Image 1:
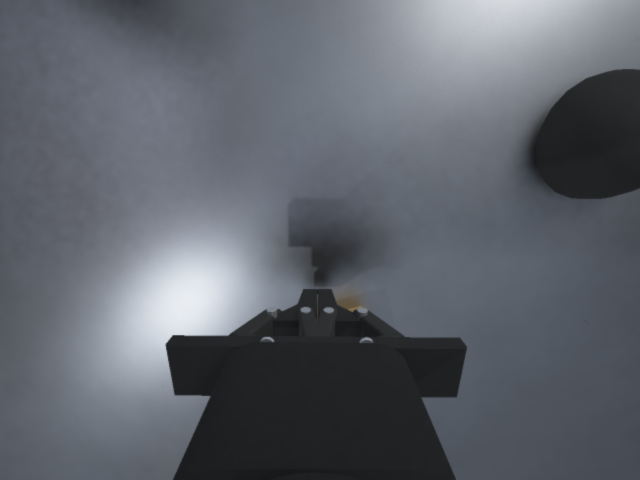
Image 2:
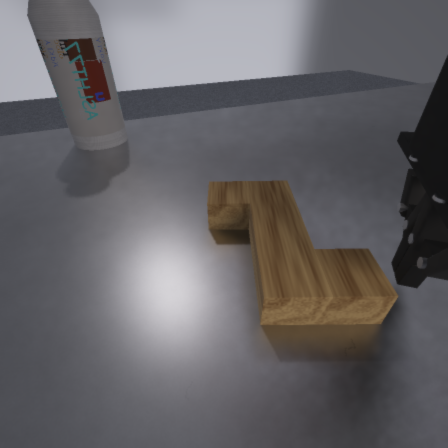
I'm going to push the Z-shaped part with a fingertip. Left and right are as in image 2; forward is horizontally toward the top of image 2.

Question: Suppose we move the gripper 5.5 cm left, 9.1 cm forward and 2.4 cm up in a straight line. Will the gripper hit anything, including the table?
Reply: No.
